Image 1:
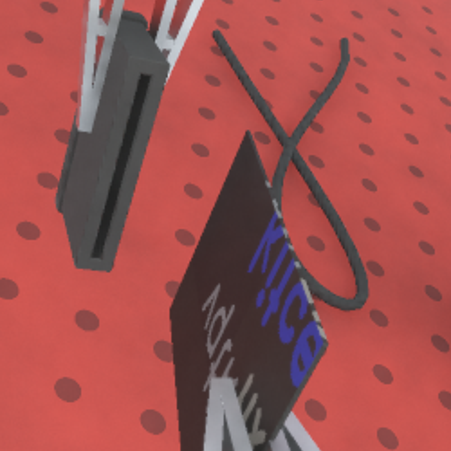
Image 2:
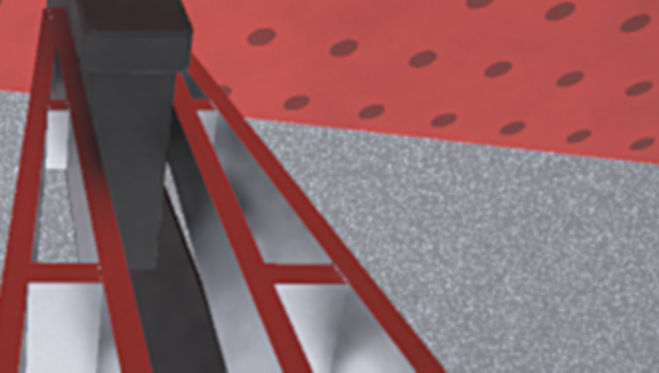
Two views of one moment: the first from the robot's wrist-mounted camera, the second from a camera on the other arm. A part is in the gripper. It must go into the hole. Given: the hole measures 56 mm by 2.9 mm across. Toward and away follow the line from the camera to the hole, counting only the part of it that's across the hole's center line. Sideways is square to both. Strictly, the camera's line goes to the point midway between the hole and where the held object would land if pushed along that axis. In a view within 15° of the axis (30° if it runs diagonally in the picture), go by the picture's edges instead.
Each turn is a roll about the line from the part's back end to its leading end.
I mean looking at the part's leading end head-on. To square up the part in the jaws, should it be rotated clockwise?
Yes

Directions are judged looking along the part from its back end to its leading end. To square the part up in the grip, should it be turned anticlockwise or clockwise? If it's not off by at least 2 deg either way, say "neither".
Anticlockwise

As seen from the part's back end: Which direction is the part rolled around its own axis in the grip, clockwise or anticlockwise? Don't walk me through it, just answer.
Clockwise
